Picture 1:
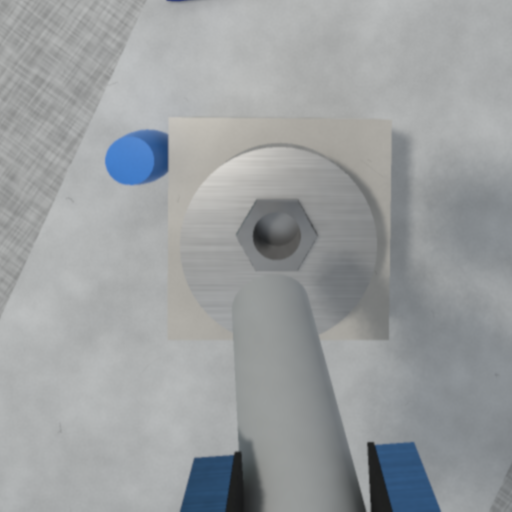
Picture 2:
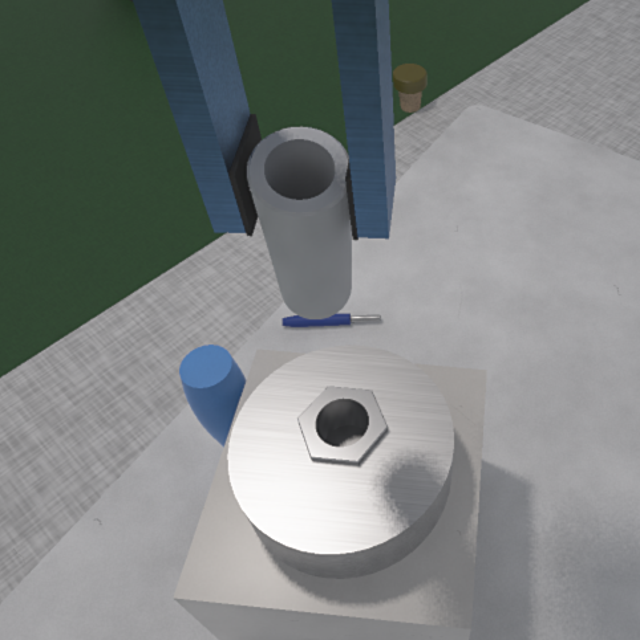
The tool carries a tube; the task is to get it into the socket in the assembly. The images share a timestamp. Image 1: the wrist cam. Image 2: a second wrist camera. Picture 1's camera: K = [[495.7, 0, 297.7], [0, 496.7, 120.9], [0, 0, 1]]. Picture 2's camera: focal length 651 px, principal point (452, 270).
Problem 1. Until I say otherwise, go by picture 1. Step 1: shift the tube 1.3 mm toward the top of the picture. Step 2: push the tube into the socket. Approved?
No. That move goes the wrong way. Swing the tube's back end 8° to the left and 18° toward the top of the picture, pivoting on its leading end. Move the tube 1.3 mm toward the bottom of the picture. Then guide it straight in.
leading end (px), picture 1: (270, 307)
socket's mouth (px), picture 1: (276, 236)
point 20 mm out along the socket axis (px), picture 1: (275, 250)
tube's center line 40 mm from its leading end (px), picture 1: (298, 478)
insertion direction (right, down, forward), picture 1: [-0.02, -0.02, 1.00]
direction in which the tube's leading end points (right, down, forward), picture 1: [-0.16, -0.32, 0.93]
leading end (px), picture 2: (316, 286)
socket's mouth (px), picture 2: (342, 422)
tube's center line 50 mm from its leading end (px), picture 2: (303, 194)
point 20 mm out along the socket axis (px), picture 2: (336, 392)
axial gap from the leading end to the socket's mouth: 72.1 mm
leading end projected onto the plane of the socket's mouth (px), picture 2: (342, 418)
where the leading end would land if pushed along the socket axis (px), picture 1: (276, 232)

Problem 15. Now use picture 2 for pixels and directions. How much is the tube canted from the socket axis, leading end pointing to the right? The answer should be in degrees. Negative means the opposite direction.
-1

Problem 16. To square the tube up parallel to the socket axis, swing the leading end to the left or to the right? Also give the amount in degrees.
right, 1°
